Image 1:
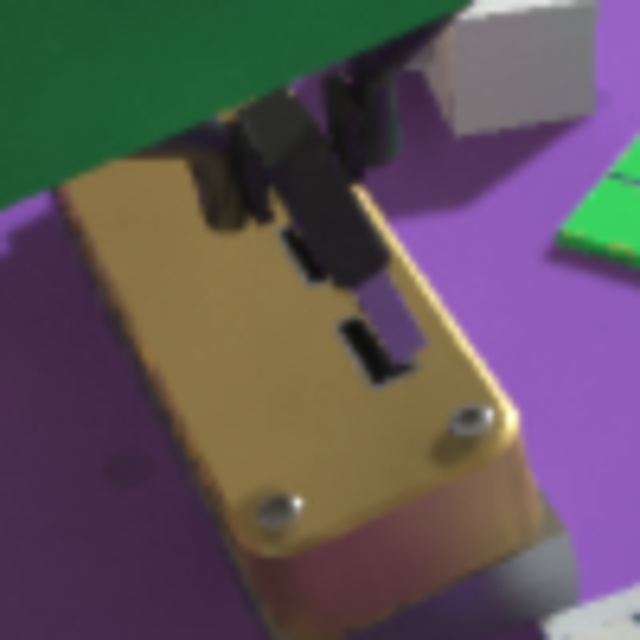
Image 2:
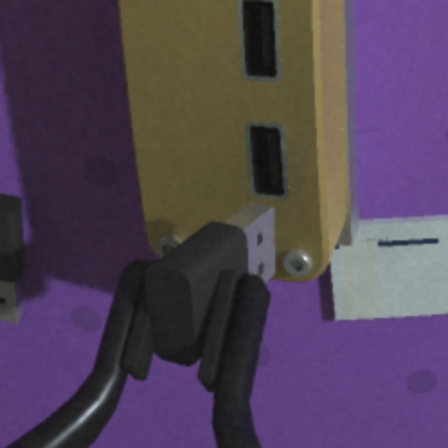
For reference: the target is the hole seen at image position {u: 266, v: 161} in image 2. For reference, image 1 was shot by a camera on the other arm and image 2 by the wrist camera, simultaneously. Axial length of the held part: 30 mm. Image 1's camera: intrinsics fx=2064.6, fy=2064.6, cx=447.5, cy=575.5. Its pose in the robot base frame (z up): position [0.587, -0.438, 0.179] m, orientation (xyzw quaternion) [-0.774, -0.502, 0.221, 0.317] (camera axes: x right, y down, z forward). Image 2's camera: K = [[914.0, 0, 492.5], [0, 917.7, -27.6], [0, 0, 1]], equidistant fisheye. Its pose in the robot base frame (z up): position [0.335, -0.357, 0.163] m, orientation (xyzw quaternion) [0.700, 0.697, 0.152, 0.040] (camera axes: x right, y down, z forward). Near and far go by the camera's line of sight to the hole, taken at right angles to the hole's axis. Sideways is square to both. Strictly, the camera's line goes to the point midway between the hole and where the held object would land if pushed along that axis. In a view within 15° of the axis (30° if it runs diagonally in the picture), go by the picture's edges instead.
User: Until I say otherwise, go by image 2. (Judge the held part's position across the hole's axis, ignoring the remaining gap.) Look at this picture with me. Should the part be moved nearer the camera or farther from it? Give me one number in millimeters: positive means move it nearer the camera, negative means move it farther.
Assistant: +7.5 mm
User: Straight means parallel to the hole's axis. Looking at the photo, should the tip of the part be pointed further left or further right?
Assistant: It should be pointed further left.
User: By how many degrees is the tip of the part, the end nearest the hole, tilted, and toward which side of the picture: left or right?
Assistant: 12° to the right
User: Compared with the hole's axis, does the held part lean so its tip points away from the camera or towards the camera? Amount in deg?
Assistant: away, 3 degrees
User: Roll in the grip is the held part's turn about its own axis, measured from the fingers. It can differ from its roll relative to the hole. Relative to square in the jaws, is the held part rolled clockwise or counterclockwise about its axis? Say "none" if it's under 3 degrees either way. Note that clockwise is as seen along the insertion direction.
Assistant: none
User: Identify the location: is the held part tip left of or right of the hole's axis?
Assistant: right
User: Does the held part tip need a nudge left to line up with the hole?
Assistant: yes
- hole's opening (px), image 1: [376, 347]
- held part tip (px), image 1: [395, 331]
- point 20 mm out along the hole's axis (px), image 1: [333, 218]
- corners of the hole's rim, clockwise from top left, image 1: [337, 326], [376, 308], [416, 368], [375, 387]
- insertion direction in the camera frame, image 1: [0.22, 0.64, 0.74]
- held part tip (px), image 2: [262, 238]
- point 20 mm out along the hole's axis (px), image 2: [230, 222]
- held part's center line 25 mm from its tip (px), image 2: [186, 303]
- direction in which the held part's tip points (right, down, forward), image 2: [0.20, -0.11, 0.97]
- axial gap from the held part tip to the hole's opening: 9.1 mm
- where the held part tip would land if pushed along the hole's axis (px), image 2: [277, 210]
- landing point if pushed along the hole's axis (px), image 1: [414, 388]
